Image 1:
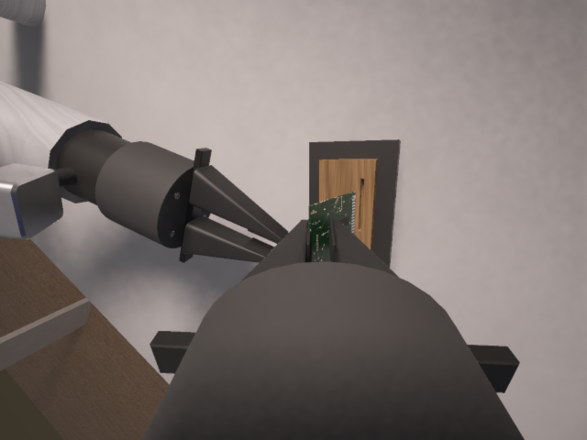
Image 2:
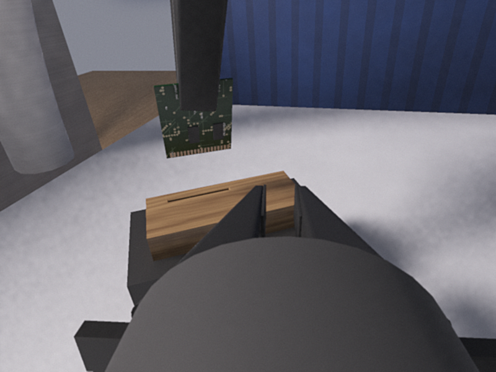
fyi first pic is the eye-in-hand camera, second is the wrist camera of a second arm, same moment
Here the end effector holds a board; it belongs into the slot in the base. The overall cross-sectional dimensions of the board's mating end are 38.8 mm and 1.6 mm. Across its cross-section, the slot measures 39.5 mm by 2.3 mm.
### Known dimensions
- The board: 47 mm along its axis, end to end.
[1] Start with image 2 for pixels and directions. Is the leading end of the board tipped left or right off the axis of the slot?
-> Left
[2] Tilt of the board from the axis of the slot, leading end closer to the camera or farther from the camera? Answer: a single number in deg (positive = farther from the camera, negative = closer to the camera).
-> 19
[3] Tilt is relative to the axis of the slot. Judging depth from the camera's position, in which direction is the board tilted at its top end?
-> Toward the camera's position
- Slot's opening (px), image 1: (361, 205)
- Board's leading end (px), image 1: (353, 220)
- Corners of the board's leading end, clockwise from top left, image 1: (353, 191), (355, 191), (353, 247), (351, 247)
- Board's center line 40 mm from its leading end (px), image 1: (318, 237)
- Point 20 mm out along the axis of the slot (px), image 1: (356, 211)
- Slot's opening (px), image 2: (199, 194)
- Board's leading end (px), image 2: (199, 152)
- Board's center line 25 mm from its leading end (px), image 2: (196, 118)
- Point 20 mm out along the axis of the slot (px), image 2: (194, 167)
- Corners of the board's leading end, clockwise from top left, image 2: (166, 157), (230, 147), (231, 149), (166, 158)
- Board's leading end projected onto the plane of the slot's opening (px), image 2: (206, 193)
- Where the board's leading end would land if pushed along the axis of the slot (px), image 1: (360, 211)
